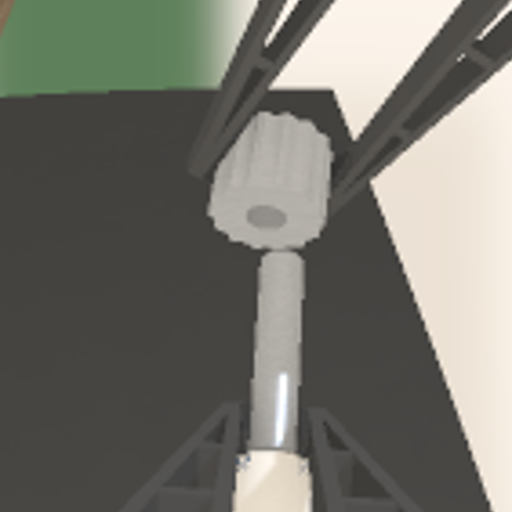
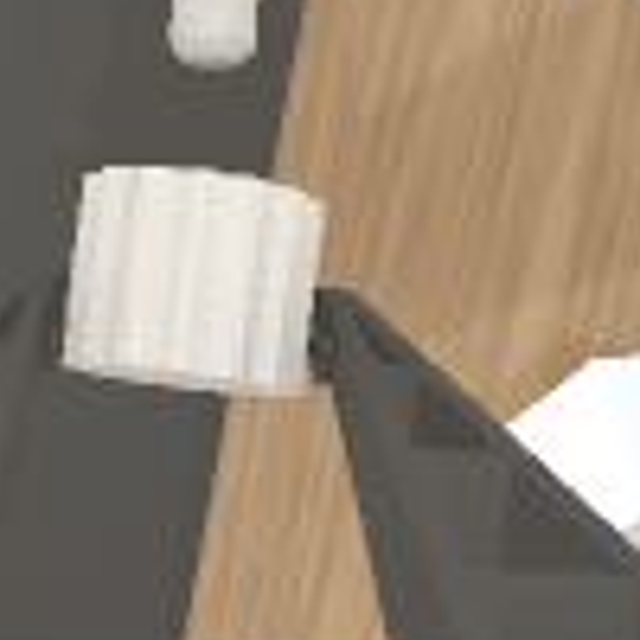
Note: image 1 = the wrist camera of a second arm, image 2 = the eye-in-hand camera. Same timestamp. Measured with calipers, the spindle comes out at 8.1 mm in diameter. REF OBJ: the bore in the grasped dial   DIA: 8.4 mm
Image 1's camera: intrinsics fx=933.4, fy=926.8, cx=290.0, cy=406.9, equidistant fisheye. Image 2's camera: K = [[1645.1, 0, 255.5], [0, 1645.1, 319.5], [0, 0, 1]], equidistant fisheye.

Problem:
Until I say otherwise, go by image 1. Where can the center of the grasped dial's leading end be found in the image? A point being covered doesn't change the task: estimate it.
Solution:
(266, 217)
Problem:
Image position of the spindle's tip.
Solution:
(282, 255)
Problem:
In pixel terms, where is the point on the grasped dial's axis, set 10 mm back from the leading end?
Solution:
(272, 179)
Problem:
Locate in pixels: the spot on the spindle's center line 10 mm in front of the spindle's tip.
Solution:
(285, 212)
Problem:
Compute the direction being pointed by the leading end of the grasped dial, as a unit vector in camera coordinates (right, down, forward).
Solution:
[-0.10, 0.91, -0.40]
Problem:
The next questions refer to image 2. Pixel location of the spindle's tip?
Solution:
(211, 60)
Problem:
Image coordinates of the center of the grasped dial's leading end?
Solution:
(205, 193)
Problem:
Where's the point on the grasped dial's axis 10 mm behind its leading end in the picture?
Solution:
(191, 294)
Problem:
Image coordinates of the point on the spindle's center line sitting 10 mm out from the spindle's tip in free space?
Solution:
(205, 163)
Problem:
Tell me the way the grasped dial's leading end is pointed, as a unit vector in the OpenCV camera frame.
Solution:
[0.12, -0.99, 0.11]
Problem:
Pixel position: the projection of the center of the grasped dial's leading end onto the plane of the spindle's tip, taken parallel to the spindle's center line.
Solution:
(211, 77)
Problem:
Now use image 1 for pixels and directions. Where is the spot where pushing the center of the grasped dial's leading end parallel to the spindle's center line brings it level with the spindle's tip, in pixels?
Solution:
(263, 267)
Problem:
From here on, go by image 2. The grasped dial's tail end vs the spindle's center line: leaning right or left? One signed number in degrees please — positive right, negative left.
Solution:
-4
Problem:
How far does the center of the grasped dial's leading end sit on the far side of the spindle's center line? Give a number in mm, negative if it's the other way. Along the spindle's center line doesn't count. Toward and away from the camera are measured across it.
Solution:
6
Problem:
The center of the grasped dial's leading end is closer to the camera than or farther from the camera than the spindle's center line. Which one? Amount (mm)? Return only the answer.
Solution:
6 mm farther
